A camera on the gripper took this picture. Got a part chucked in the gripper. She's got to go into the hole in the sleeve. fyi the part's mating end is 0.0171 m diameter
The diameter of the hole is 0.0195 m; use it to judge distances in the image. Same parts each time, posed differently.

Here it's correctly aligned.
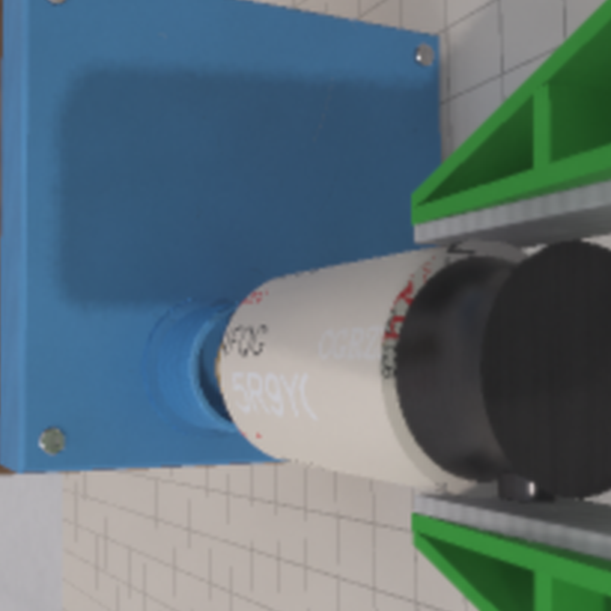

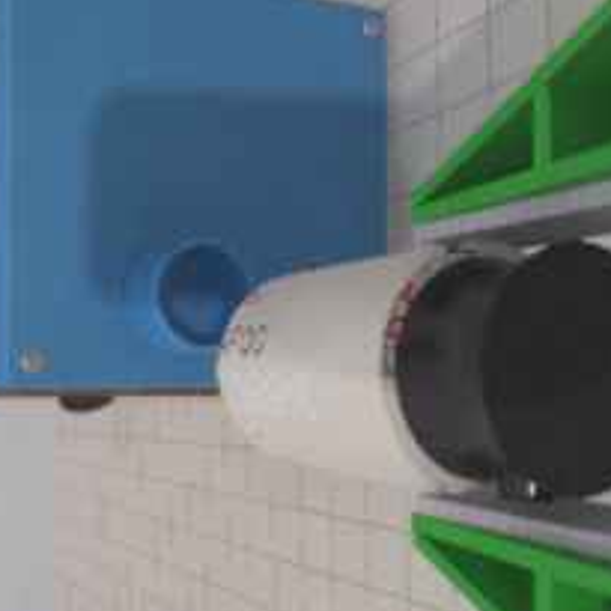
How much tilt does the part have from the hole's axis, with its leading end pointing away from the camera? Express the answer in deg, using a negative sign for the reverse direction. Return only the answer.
0

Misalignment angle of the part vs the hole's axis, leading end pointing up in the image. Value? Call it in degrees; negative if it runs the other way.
0

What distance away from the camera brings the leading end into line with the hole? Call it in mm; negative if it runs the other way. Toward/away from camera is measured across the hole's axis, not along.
+3.3

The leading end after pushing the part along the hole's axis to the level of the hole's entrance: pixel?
[197, 367]

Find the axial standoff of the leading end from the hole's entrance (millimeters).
25.2 mm
